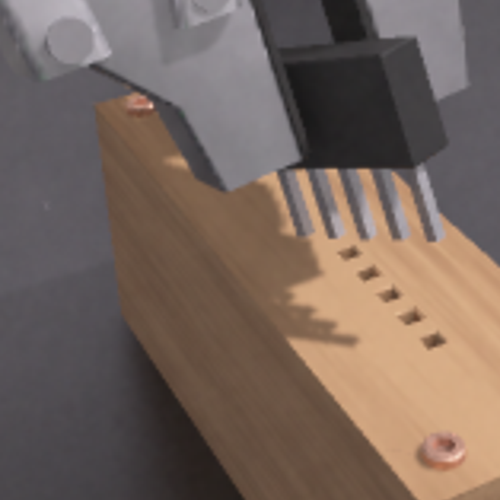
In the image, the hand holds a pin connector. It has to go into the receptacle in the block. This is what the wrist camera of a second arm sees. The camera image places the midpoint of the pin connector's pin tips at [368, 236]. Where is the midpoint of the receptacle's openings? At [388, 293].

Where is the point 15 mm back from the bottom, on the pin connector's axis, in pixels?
[329, 115]
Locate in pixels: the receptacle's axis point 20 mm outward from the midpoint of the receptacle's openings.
[383, 148]
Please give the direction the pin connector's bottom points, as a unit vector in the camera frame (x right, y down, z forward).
[0.29, 0.93, 0.21]
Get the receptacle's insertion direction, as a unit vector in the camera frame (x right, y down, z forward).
[0.02, 0.90, 0.44]
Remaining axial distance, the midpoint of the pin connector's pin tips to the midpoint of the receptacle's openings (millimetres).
10 mm
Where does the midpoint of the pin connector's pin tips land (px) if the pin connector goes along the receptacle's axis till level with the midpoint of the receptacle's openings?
[371, 311]
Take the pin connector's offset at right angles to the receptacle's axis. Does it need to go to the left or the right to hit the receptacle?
right
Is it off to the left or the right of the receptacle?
left
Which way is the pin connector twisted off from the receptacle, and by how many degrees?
Counterclockwise, 23°
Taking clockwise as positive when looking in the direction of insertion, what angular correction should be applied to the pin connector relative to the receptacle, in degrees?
23°
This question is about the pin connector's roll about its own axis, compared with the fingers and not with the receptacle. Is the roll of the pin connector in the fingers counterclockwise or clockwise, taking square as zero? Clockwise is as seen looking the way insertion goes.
counterclockwise
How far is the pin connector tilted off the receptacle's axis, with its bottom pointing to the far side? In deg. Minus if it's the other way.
-13
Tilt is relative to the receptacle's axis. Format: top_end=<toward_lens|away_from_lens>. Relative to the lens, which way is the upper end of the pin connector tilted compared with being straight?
top_end=away_from_lens
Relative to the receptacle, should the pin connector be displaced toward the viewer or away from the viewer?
Away from the viewer
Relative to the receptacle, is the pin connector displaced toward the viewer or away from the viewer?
Toward the viewer
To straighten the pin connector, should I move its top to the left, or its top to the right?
Top to the right
